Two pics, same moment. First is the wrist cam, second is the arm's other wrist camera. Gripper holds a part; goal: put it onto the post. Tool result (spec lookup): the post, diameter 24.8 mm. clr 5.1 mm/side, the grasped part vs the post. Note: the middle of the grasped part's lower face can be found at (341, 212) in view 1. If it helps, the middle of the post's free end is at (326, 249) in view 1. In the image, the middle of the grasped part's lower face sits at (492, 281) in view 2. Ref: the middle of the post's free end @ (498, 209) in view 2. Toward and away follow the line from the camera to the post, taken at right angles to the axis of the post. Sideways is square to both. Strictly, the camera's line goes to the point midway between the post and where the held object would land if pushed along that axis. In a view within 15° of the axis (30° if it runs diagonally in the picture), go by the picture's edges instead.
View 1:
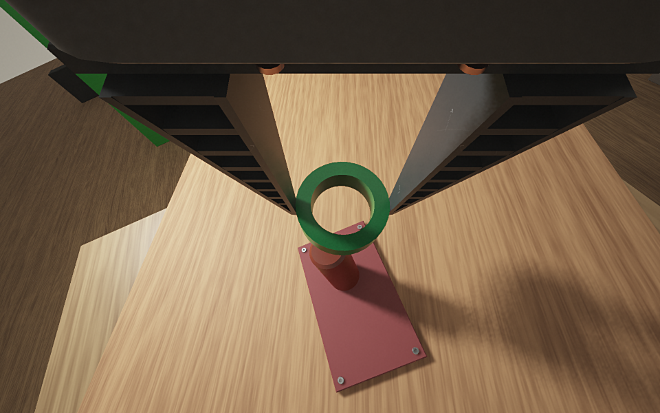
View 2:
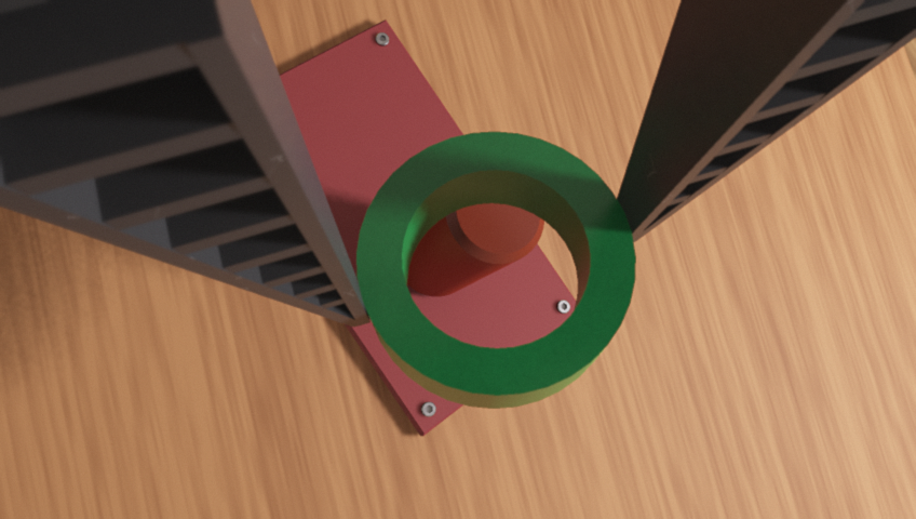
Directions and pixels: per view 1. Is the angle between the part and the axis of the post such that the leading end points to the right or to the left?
left

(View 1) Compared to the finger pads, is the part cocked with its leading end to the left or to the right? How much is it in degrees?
0 deg

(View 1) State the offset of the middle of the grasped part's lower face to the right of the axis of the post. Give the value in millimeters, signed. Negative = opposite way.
+18.3

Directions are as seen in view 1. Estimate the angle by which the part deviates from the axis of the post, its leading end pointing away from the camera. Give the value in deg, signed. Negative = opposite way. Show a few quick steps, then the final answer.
Leading end at (341, 212)
10 mm back along its center line: (342, 207)
If it were straight, that would be at (337, 203)
The difference has a component of 4.3 px nearer to the camera
At about 1.45 px/mm, that's 4.3 / 1.45 = 3.0 mm
Its back end leans asin(3.0 / 10) = 17° that way, so its leading end points further from the camera
Answer: +17

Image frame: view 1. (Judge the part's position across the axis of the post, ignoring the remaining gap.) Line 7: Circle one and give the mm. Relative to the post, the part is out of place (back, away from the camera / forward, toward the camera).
Back, away from the camera, 9.9 mm

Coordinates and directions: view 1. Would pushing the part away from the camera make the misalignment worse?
Yes
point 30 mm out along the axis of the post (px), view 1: (312, 227)
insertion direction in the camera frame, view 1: [0.24, 0.52, 0.82]
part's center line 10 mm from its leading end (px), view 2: (494, 265)
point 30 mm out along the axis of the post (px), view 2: (552, 171)
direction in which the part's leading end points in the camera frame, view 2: [0.00, 0.33, 0.94]
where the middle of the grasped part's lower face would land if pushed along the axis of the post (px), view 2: (470, 292)
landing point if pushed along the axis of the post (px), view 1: (345, 223)

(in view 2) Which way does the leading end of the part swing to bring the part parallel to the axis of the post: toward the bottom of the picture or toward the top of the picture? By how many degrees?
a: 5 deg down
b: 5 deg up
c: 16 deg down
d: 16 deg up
d

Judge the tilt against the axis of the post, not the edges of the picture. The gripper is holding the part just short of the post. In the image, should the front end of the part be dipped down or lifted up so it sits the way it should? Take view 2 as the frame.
up
